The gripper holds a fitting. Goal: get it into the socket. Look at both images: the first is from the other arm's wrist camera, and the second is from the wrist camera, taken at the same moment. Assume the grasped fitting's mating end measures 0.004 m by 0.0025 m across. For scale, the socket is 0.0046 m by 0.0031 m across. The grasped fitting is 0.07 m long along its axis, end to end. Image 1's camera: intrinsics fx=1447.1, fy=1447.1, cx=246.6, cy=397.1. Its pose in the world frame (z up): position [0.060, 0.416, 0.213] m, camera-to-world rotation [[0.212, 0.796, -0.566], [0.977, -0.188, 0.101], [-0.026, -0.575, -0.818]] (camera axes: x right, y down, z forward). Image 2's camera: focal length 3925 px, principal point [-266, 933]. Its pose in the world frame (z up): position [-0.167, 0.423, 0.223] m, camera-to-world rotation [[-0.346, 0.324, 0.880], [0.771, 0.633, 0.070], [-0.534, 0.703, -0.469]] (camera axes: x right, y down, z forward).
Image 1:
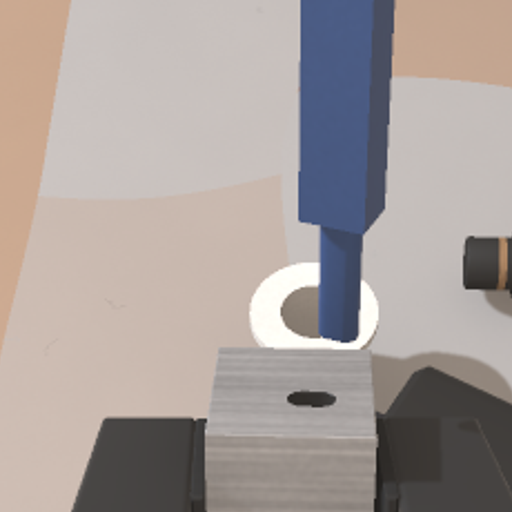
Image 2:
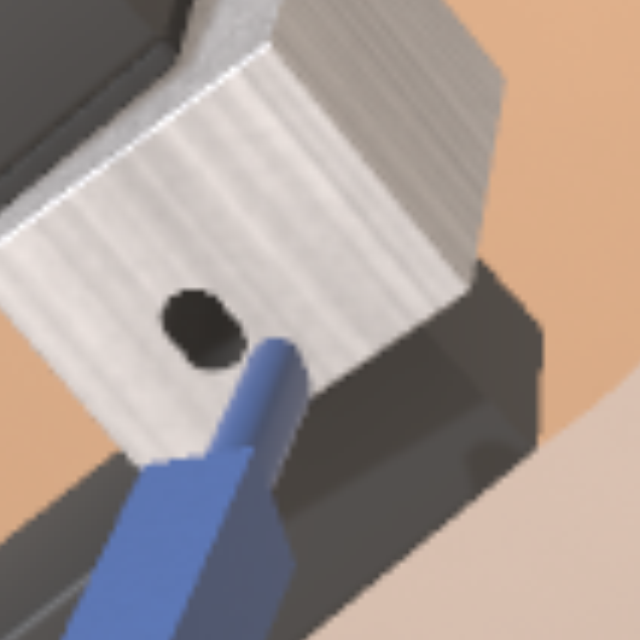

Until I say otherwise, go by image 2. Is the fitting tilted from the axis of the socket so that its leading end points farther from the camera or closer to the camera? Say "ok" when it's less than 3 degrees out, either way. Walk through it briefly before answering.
If it were straight, the fitting would be seen about 26° from end-on
It's seen about 33° from end-on
Its rear end leans 33 - 26 = 7° farther from the camera, so its leading end points closer to the camera
So: Closer

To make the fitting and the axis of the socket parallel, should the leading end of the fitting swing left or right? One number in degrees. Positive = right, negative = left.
-5

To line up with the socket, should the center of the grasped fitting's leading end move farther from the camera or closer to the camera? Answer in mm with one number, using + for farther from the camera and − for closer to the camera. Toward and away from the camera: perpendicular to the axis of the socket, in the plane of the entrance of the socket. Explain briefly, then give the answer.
Image 2: leading end at [282, 372], socket at [203, 330]
Image 1: leading end at [338, 334], socket at [311, 398]
Let g be the gap along the axis, d the offset away from image 2's camera, and s the offset to the right in image 2
s ≈ 4.1 mm
In image 2 it looks 0.9 mm out along the axis: 0.44 g + 0.9 d - 0.02 s = 0.9
In image 1 it looks 6.2 mm out along the axis: 0.89 g - 0.36 d + 0.28 s = 6.2
Solving: g = 5.1 mm, d = -1.4 mm
So: +1.4

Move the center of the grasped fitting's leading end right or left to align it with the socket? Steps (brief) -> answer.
Leading end at [282, 372], socket at [203, 330]
Gap along the axis ≈ 5.1 mm
Pushed straight in, it lands at [293, 326]
Its miss has a component of 85.8 px right
Scale that way ≈ 20.73 px/mm
Offset = 85.8 / 20.73 = 4.1 mm
So: Left

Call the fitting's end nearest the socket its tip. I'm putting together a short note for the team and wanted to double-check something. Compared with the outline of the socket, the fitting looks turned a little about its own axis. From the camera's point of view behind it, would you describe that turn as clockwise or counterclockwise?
Clockwise

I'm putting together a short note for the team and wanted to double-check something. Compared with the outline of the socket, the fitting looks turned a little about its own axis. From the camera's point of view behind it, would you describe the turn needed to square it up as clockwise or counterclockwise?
Counterclockwise
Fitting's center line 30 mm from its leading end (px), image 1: [347, 29]
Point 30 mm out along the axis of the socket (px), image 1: [317, 84]
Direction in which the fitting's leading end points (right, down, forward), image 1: [0.01, 0.82, 0.57]
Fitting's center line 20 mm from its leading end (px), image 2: [181, 603]
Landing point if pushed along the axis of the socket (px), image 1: [337, 382]

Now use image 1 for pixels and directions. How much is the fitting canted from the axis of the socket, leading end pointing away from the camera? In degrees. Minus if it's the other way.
+8

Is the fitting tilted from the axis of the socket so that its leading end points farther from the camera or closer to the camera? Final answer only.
Farther
